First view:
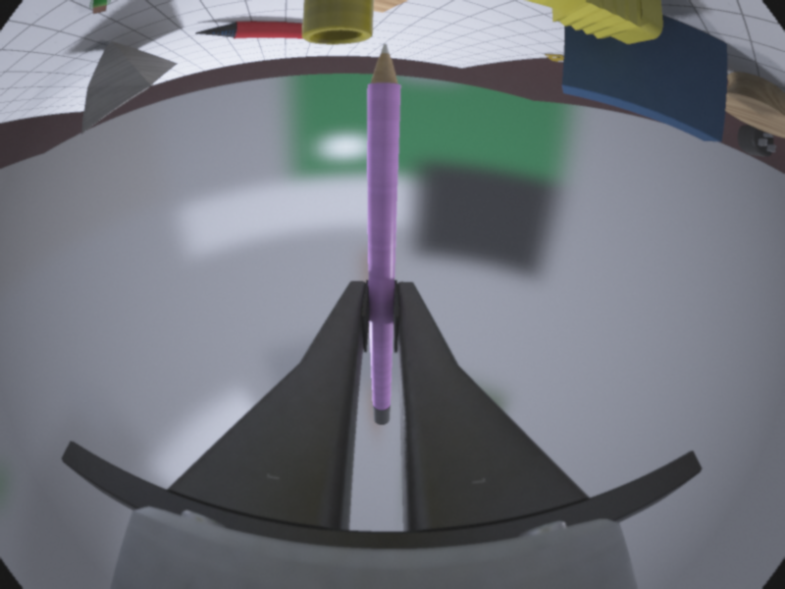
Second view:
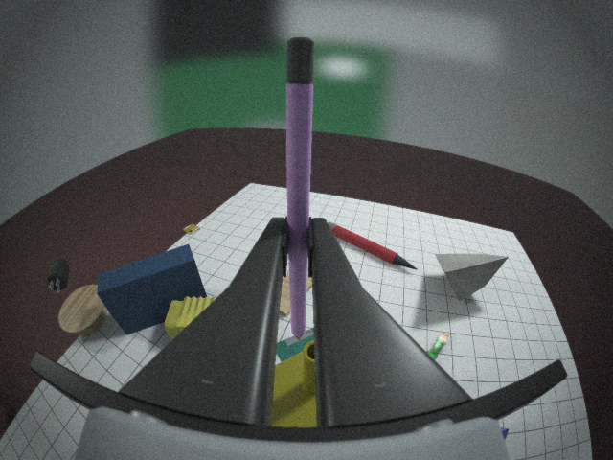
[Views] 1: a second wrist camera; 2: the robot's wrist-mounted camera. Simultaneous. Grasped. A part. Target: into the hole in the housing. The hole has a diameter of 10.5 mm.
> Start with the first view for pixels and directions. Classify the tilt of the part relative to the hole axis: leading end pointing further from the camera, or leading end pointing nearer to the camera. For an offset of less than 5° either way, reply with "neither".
neither
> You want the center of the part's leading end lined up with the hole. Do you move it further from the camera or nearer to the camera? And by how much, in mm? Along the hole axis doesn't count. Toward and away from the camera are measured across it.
nearer, 5.9 mm
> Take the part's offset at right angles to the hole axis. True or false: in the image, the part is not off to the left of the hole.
True
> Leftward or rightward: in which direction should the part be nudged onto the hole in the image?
Leftward
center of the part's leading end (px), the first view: (385, 43)
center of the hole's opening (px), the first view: (337, 37)
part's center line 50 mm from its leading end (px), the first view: (381, 235)
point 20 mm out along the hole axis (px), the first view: (337, 122)
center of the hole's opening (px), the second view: (316, 351)
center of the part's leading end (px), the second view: (298, 340)
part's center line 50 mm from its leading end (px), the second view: (298, 279)
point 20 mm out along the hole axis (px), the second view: (318, 332)
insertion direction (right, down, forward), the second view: [-0.02, 0.84, 0.54]
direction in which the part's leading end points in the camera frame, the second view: [-0.02, 0.84, 0.54]
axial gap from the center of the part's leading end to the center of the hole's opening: 0.2 mm
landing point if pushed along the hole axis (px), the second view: (298, 341)
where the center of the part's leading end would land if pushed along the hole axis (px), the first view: (385, 43)
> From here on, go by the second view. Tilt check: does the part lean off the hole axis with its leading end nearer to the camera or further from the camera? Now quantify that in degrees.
0°
